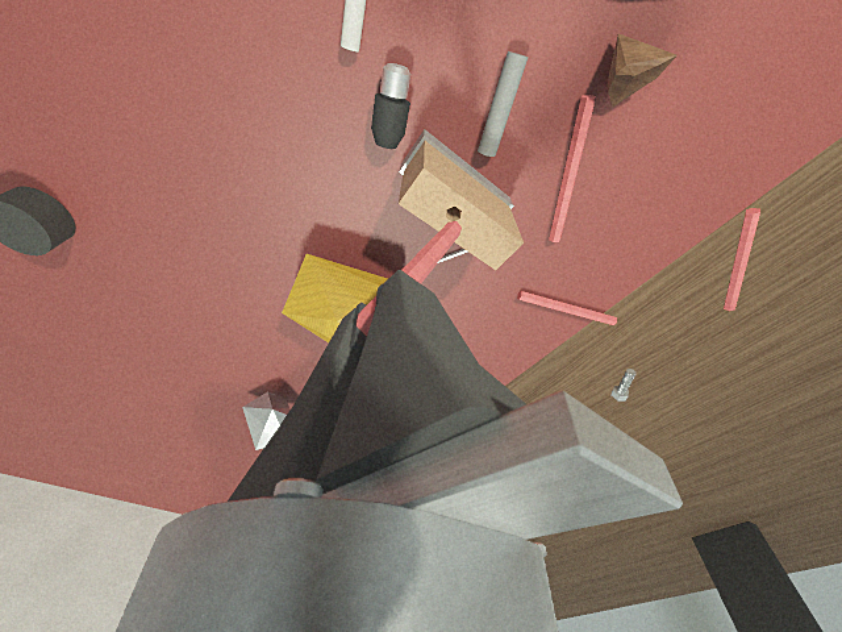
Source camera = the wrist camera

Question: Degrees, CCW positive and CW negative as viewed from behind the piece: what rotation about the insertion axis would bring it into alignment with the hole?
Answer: 8°

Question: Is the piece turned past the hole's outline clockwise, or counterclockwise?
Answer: clockwise

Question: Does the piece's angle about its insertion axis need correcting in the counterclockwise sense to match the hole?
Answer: Yes.

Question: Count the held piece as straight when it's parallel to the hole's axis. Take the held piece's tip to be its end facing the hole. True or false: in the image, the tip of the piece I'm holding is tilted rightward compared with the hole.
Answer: True

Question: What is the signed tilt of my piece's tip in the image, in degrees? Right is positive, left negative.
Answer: 16°

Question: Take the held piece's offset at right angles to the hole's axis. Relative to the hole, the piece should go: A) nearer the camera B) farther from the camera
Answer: B

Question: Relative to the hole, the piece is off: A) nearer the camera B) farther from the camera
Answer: A

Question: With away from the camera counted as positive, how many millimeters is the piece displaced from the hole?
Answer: -3 mm

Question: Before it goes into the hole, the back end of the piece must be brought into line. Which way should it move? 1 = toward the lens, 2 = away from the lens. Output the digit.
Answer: 2

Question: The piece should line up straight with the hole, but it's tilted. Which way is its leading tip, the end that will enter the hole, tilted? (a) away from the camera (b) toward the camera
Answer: a
